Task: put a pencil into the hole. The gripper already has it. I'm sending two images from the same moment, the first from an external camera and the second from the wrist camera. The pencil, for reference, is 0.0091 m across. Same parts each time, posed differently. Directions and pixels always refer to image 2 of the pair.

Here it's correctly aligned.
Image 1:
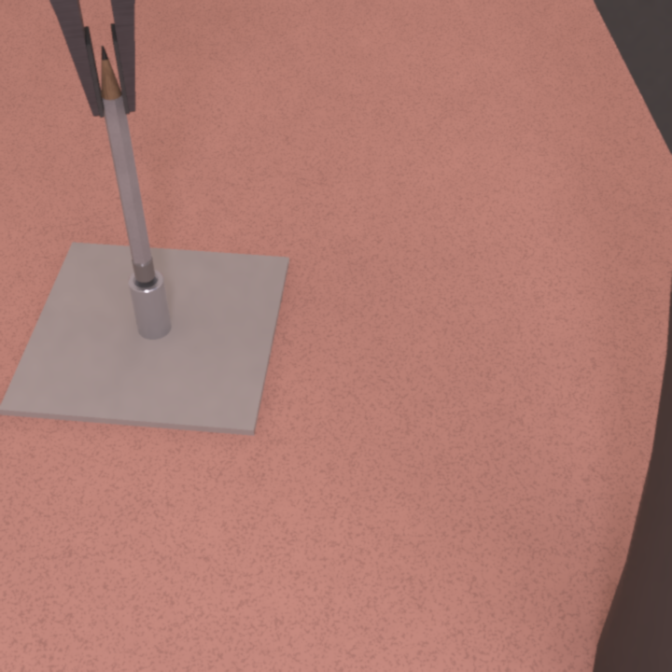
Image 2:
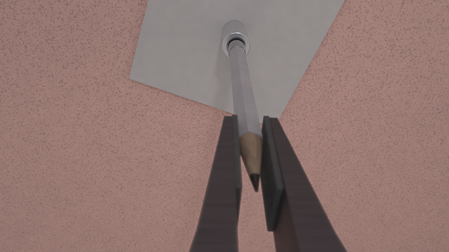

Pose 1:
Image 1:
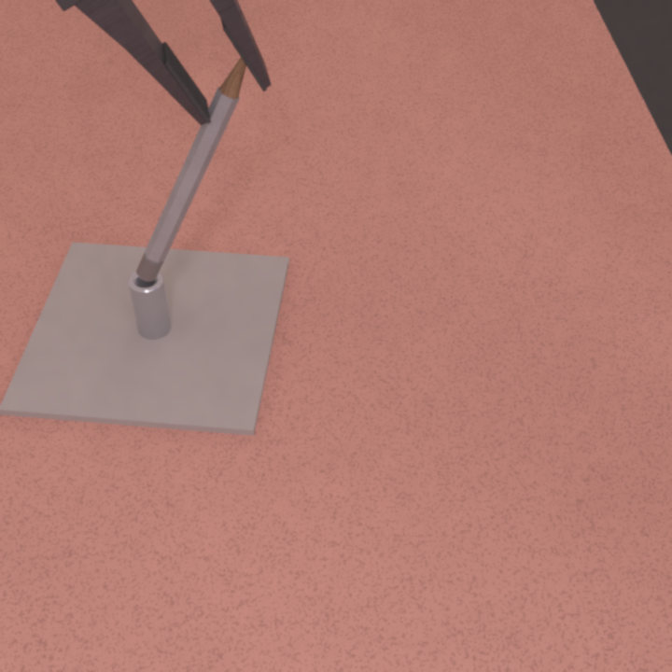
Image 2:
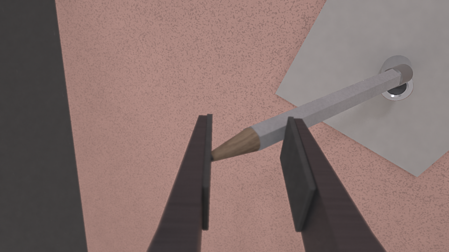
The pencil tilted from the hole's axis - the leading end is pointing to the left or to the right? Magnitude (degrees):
26° right

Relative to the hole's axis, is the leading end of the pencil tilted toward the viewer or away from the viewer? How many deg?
8° away

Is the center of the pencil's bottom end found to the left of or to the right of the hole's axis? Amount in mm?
3 mm right

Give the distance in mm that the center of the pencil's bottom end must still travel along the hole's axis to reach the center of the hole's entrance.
13 mm

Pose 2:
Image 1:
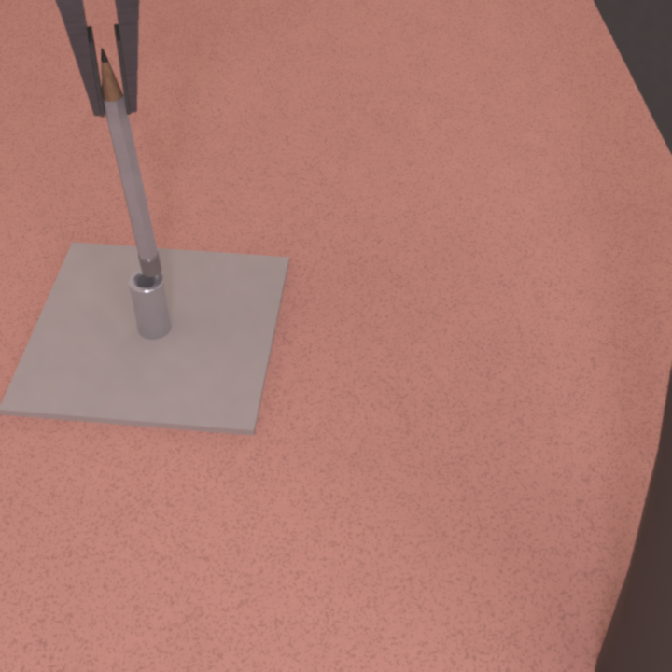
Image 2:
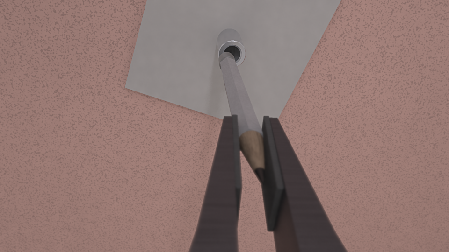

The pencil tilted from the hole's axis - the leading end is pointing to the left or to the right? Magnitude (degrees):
2° left

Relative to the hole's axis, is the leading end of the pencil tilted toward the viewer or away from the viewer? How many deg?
2° away

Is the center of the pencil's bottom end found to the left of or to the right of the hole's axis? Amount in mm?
4 mm left

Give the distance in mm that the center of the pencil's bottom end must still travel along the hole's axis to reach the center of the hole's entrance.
2 mm

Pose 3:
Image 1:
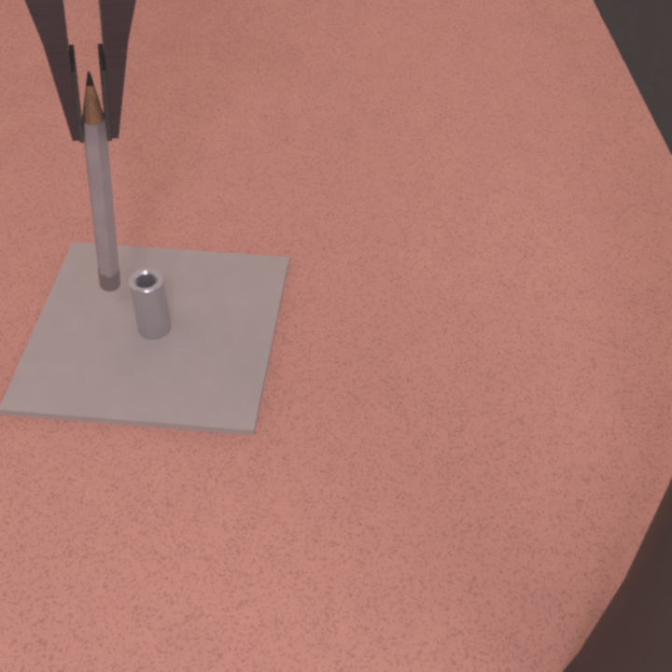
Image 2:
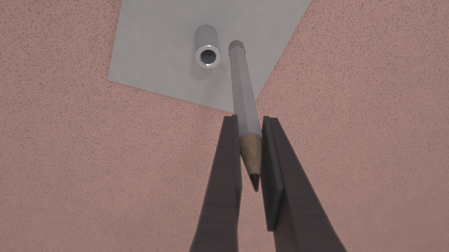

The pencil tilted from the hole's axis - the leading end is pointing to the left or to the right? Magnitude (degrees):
3° right

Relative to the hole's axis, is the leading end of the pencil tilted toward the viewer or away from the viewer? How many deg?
10° away

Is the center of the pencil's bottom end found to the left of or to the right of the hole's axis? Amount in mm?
17 mm right

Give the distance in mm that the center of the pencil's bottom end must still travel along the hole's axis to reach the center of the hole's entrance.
11 mm
